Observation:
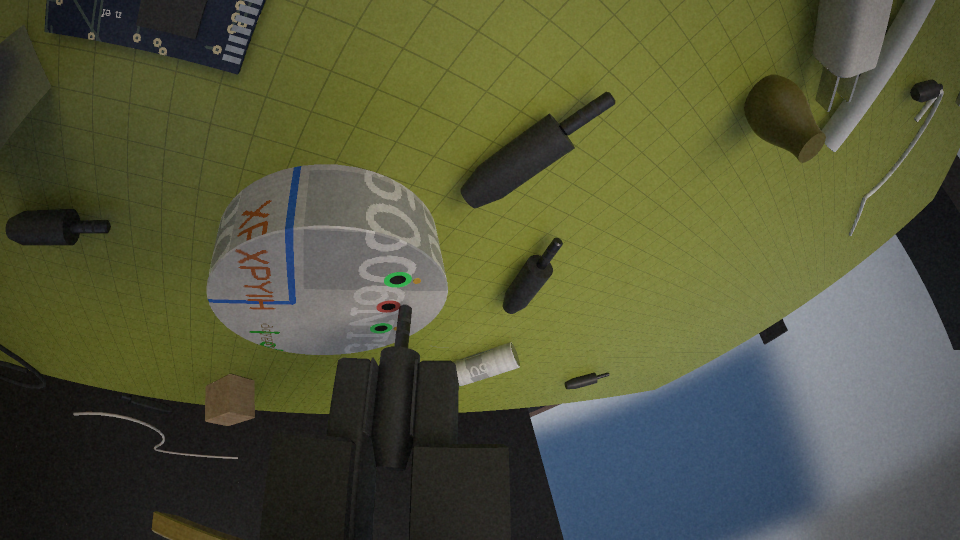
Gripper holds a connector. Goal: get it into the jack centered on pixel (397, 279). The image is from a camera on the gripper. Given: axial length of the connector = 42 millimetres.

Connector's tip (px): (405,306)
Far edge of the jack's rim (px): (398,284)
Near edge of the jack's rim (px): (397,275)
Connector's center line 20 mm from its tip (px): (398,377)
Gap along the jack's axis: 1.7 mm
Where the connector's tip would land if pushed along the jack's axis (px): (405,301)
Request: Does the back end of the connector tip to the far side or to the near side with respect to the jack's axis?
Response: Near side
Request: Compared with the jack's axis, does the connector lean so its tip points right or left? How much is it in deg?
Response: Right, 13.0°
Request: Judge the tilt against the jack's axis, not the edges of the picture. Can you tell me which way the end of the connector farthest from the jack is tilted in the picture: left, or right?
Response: Left
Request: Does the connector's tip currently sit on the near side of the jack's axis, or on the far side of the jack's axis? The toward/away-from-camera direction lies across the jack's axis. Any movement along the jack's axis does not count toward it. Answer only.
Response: Far side
